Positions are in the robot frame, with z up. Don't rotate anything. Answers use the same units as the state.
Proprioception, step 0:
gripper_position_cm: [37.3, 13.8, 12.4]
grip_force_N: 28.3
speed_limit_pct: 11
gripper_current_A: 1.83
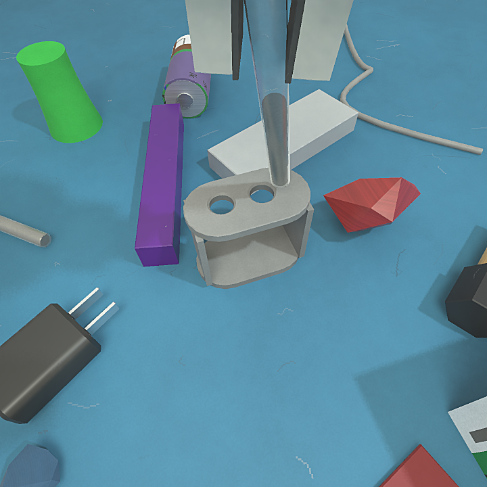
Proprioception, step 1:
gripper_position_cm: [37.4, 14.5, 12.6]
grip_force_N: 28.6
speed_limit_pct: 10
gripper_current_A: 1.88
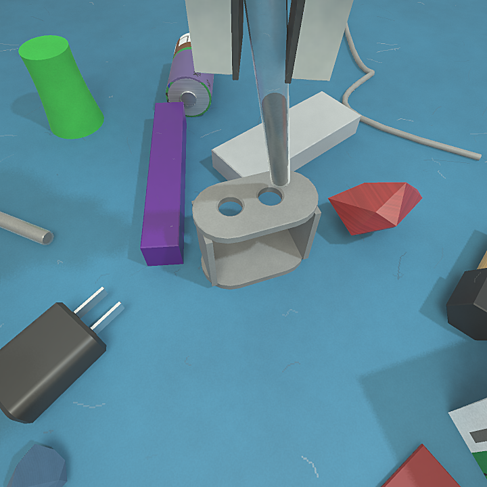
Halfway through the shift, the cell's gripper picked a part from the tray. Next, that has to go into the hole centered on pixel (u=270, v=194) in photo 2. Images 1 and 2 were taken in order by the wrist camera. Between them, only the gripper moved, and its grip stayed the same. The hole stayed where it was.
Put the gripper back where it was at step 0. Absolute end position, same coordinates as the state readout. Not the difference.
[37.3, 13.8, 12.4]
